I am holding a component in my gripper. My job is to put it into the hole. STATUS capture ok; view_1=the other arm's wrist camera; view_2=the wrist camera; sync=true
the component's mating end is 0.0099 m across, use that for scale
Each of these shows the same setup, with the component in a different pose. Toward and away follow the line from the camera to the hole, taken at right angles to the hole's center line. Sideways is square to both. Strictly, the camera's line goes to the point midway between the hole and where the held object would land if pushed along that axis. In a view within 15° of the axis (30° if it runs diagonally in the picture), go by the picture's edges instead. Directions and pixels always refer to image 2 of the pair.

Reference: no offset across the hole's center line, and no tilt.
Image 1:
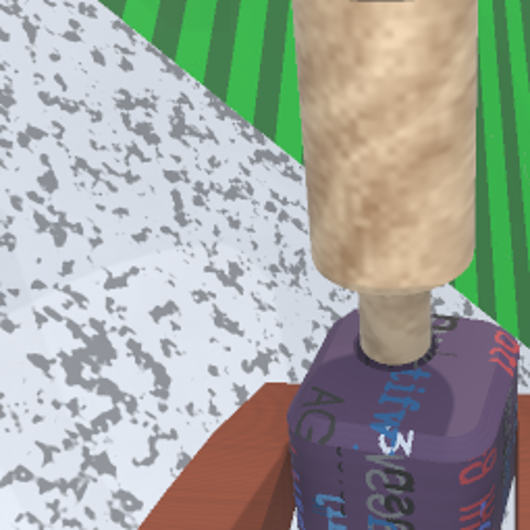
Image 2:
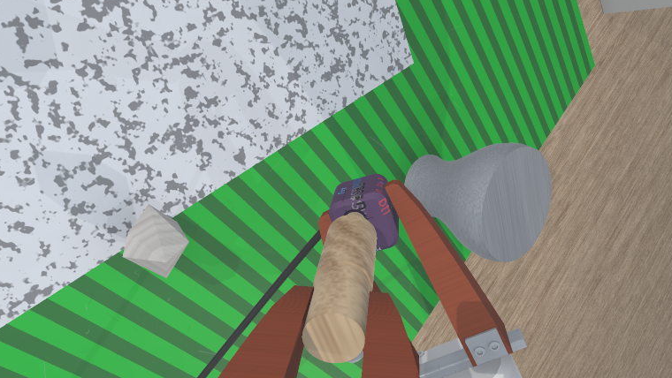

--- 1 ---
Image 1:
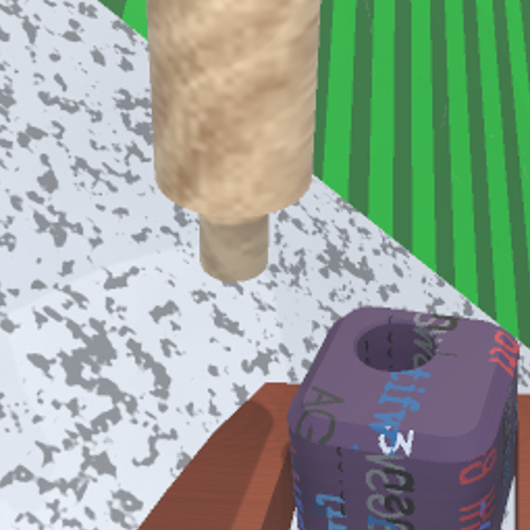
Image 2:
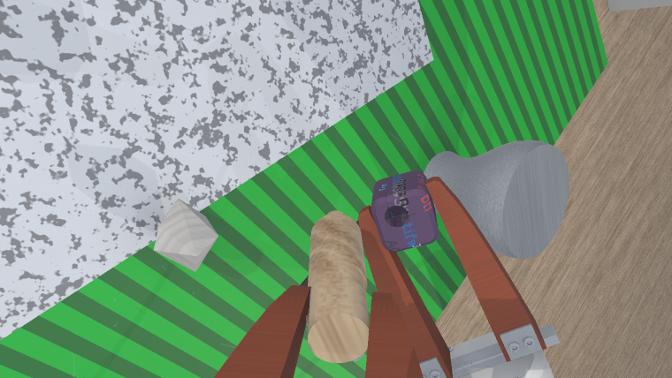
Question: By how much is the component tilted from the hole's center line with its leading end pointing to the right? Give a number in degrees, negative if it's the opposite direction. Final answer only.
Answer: -7.3
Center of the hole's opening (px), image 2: x=396, y=217
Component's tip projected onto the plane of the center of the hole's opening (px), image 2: x=336, y=215
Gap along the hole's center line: 4.5 mm

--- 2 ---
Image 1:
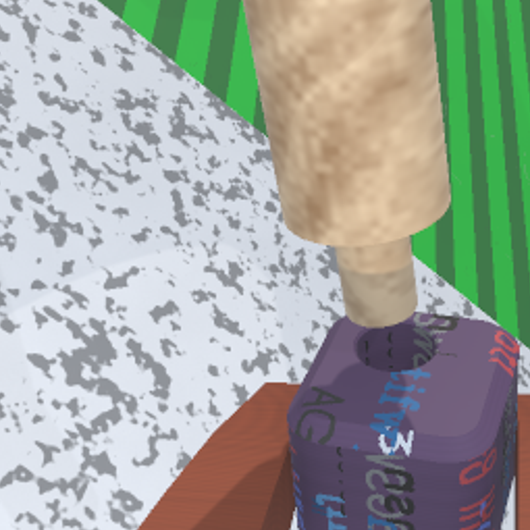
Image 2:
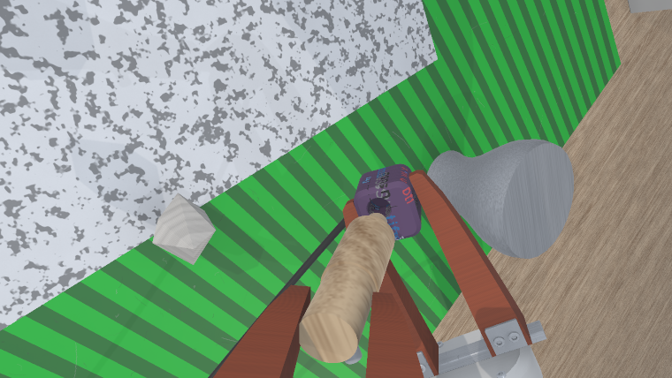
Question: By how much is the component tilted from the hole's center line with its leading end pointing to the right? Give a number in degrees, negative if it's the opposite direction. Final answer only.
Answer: 5.9
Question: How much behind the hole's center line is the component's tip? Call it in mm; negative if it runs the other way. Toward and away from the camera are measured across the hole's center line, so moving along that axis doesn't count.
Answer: 2.8
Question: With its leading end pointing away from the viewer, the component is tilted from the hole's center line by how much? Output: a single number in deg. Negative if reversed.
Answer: -1.1
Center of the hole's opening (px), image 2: x=379, y=209
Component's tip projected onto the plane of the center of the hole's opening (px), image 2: x=378, y=214
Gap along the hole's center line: 8.0 mm

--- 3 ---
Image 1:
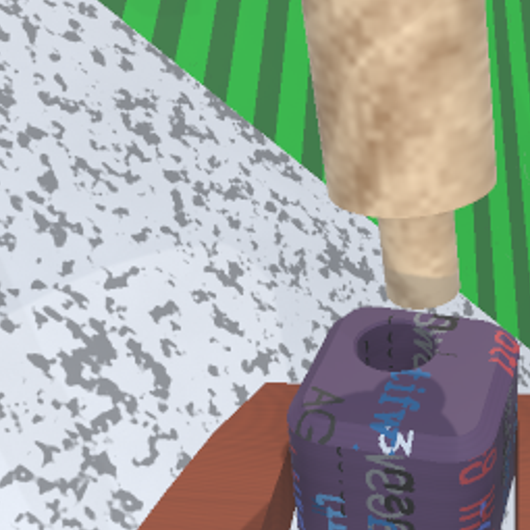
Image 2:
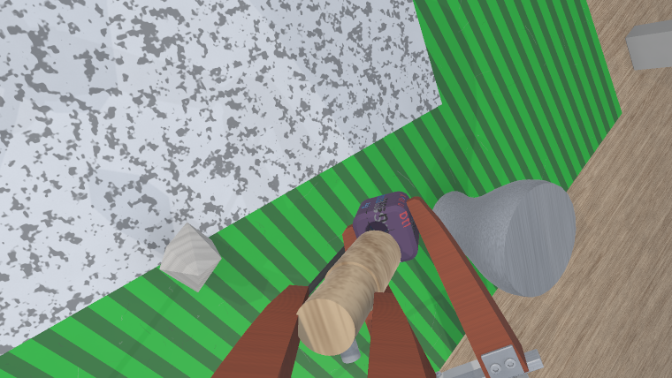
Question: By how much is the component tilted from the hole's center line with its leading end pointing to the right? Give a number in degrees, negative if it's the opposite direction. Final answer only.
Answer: 8.2
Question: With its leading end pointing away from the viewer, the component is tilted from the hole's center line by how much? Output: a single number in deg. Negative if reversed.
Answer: 1.8
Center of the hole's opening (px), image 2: x=376, y=232
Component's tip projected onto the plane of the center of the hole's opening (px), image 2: x=386, y=233
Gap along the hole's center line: 10.9 mm

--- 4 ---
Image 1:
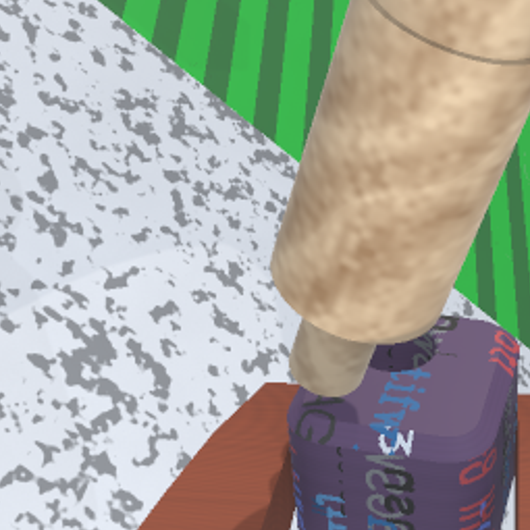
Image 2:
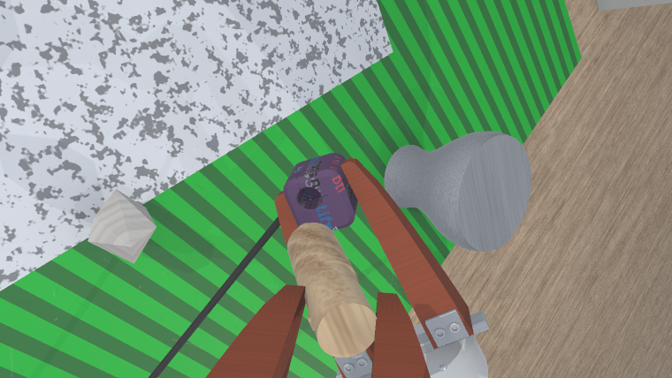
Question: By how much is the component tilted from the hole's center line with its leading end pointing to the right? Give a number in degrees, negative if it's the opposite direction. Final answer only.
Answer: -15.3
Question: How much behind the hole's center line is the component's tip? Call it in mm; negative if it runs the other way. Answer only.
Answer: 14.0
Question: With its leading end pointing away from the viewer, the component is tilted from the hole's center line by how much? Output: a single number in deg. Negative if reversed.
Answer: 11.8
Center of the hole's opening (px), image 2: x=309, y=198
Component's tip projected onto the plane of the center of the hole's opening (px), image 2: x=308, y=227
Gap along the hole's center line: 5.1 mm

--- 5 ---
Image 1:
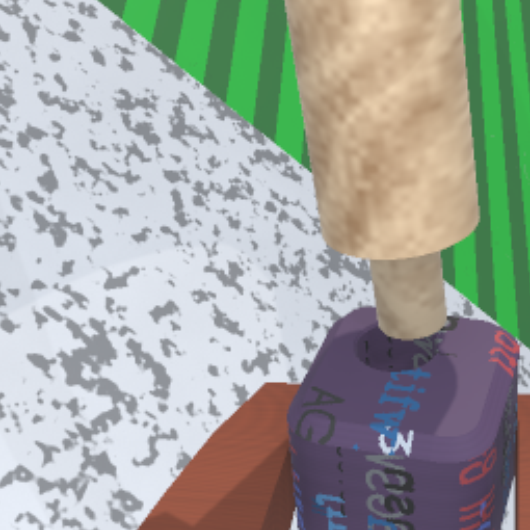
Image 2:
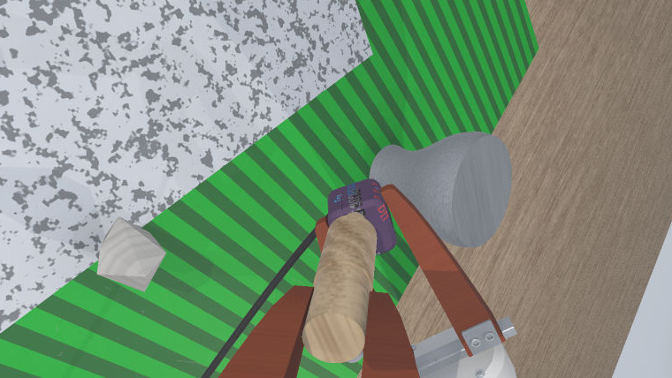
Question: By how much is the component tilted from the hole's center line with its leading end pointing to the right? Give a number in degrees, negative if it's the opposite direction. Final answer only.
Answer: 7.3
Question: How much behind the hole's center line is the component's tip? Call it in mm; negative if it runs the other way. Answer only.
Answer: -4.3
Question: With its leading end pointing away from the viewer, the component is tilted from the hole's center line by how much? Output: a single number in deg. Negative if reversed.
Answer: 2.8
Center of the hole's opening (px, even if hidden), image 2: x=354, y=228
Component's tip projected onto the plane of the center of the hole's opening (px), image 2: x=354, y=219
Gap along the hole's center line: 1.2 mm
